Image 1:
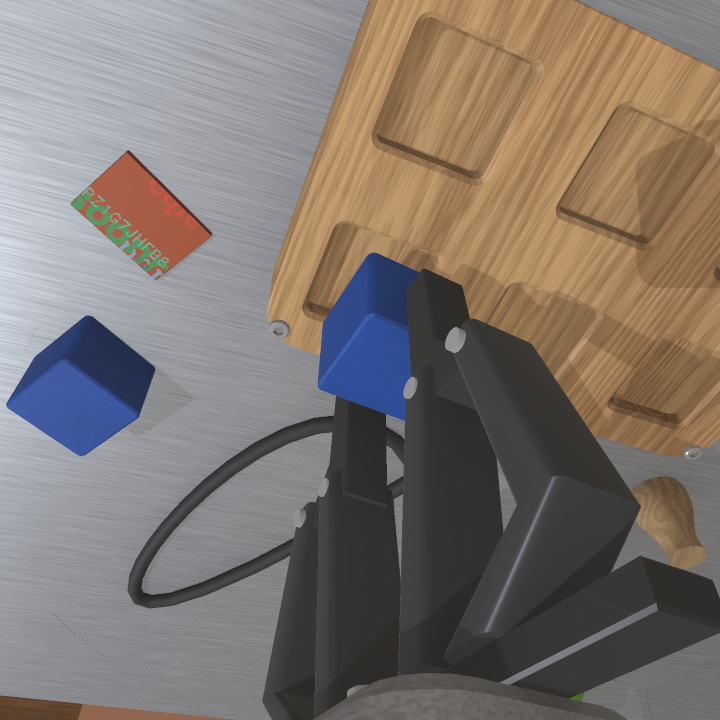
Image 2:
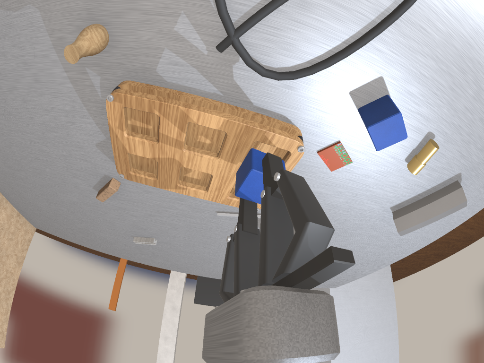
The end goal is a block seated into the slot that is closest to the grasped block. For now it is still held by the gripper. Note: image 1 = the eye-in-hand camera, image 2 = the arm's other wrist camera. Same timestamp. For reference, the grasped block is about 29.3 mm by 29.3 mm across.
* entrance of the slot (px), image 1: (371, 286)
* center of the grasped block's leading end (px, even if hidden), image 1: (391, 309)
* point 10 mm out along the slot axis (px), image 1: (373, 304)
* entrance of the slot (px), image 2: (266, 159)
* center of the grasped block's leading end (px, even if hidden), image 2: (259, 167)
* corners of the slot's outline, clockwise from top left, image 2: (255, 142), (290, 152), (275, 174), (243, 166)
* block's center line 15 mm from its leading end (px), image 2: (260, 180)
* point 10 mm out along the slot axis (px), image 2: (266, 168)
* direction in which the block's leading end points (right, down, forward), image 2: [0.02, -0.70, 0.71]
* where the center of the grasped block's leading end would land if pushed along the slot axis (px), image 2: (260, 158)
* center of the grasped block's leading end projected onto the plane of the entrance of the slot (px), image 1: (389, 290)

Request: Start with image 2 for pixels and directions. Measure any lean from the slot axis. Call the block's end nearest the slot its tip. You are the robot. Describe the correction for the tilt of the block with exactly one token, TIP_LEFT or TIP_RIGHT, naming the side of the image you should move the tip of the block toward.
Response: TIP_RIGHT

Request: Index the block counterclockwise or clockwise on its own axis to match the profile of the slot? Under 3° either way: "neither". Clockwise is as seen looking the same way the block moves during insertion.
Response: counterclockwise

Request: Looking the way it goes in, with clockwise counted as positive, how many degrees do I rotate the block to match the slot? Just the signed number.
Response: -6

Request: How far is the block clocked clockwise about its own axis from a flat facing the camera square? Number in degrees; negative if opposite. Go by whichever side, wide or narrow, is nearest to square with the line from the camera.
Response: 29

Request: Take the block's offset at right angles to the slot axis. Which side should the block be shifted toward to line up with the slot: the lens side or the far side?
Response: the far side

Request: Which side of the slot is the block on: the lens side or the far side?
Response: the lens side

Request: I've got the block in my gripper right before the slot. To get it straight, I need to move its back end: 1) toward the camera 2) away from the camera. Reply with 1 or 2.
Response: 2

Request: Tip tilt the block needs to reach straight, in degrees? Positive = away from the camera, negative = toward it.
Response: -8°

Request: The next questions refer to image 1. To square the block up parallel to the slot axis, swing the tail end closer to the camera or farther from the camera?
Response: closer

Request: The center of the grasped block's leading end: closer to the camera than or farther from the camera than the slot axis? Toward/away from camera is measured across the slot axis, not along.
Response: farther
